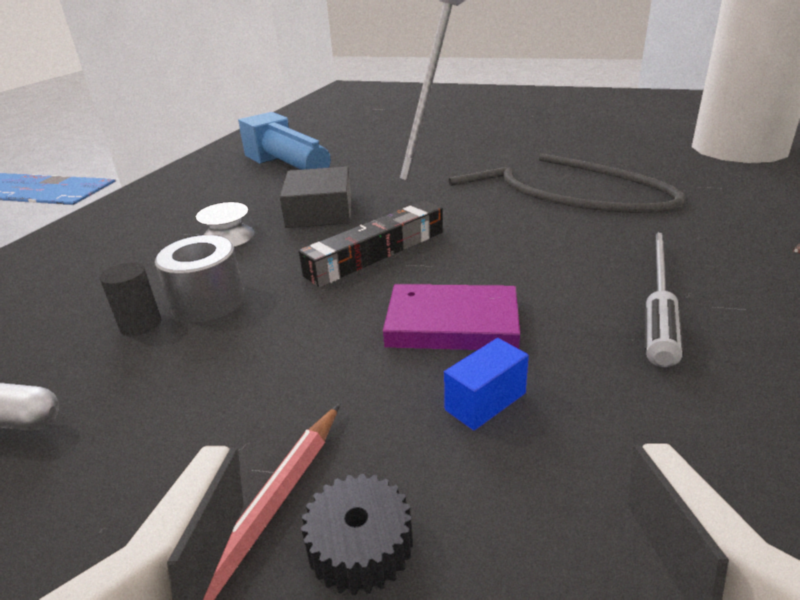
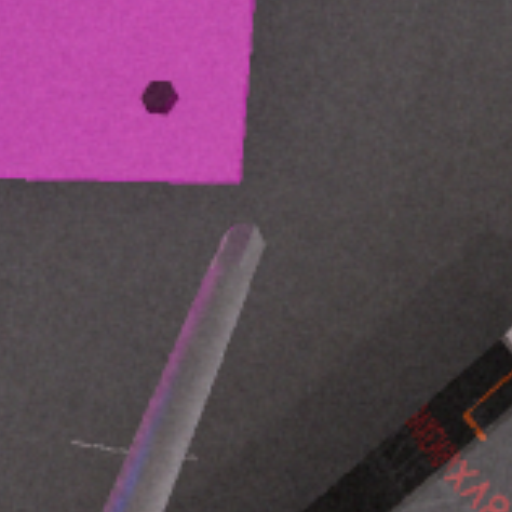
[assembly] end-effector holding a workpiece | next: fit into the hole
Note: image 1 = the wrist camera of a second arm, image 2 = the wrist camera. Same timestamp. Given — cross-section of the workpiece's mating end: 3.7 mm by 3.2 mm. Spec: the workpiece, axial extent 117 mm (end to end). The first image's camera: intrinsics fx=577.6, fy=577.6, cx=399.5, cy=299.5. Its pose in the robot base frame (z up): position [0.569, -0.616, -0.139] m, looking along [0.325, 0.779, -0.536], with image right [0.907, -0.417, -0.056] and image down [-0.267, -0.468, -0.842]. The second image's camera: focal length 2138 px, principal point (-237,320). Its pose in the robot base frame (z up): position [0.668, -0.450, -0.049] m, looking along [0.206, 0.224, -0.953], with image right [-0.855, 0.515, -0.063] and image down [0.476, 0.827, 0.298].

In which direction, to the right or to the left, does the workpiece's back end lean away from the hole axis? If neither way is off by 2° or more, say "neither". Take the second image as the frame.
Left
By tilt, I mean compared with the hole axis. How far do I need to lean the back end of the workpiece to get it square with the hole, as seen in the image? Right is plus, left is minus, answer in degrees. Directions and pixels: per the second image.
16°
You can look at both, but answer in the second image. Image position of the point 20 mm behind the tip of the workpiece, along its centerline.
(206,332)
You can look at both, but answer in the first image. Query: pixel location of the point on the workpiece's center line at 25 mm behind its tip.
(418,122)
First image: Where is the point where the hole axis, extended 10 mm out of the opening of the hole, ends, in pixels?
(410,276)
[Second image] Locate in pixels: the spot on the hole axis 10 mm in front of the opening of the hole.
(170,115)
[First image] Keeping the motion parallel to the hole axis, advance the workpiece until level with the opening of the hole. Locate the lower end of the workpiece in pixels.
(410,293)
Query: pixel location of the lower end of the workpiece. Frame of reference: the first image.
(404,178)
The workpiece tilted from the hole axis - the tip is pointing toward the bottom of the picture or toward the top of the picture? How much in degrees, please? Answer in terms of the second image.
7° up
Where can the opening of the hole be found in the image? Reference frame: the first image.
(411,294)
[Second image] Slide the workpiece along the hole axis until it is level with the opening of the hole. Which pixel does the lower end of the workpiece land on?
(164,101)
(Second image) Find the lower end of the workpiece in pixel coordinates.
(243,240)
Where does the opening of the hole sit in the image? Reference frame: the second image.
(159,97)
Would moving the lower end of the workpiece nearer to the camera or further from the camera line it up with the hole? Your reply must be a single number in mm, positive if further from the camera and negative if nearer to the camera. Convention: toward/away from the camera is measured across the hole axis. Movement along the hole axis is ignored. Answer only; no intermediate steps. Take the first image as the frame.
-0.5
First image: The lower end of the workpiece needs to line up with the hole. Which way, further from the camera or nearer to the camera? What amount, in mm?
0.5 mm nearer
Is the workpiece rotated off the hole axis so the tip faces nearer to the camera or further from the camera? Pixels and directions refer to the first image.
Nearer
